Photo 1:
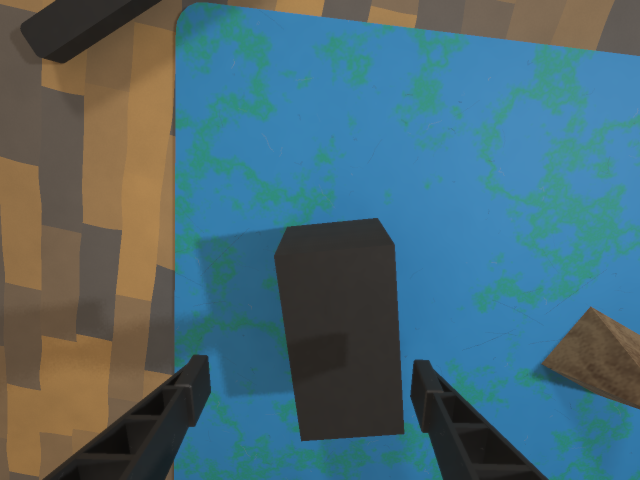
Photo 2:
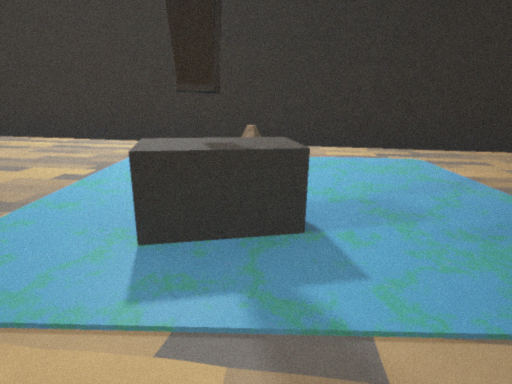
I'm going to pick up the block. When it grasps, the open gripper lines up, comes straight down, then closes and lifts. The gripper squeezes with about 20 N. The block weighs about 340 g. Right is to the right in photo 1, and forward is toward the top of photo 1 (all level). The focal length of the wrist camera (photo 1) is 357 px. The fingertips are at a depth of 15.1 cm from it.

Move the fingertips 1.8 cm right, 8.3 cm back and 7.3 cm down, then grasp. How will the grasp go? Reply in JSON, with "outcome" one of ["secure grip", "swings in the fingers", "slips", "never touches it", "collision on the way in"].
{"outcome": "never touches it"}

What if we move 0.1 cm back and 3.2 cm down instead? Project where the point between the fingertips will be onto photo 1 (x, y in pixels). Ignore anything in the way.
(313, 337)

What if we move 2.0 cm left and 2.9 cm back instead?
(266, 431)

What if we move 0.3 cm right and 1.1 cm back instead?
(317, 397)

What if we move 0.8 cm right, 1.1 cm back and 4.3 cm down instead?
(327, 344)

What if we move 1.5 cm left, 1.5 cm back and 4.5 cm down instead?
(287, 347)

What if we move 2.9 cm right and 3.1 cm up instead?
(391, 436)

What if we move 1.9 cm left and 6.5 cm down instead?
(283, 306)

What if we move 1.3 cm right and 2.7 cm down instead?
(339, 341)
